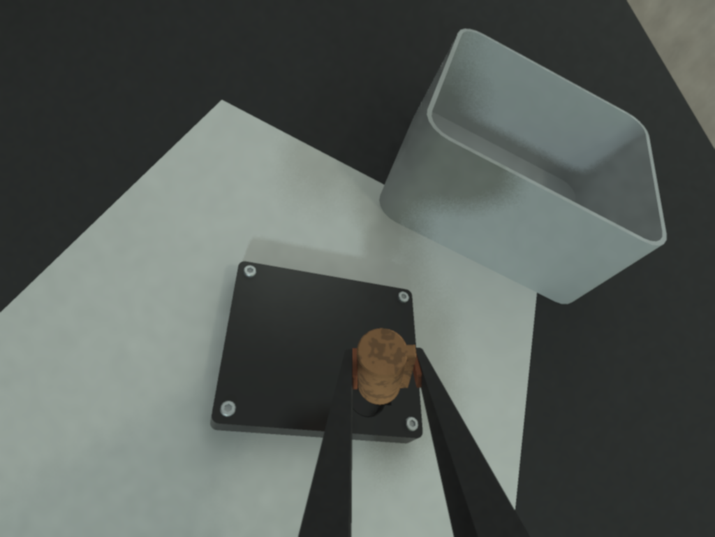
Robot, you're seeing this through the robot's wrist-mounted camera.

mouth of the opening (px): (367, 396)
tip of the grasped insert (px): (379, 383)
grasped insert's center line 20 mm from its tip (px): (381, 363)
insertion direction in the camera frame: [-0.32, 0.51, 0.80]
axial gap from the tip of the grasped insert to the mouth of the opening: 3.02 cm
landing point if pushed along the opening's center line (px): (353, 405)
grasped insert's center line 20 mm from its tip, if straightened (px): (401, 364)
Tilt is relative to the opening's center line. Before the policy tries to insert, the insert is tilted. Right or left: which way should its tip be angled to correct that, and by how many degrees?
Left, 19.2 degrees
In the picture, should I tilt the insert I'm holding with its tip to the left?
Yes
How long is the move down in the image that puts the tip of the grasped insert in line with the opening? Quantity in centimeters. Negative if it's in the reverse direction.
-0.41
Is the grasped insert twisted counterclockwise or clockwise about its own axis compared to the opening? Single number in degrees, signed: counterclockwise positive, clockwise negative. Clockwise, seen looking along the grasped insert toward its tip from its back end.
1.0
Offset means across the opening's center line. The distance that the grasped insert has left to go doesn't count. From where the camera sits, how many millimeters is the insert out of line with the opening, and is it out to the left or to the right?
6.2 mm, to the left
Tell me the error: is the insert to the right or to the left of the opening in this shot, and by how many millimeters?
To the left, 6.2 millimeters
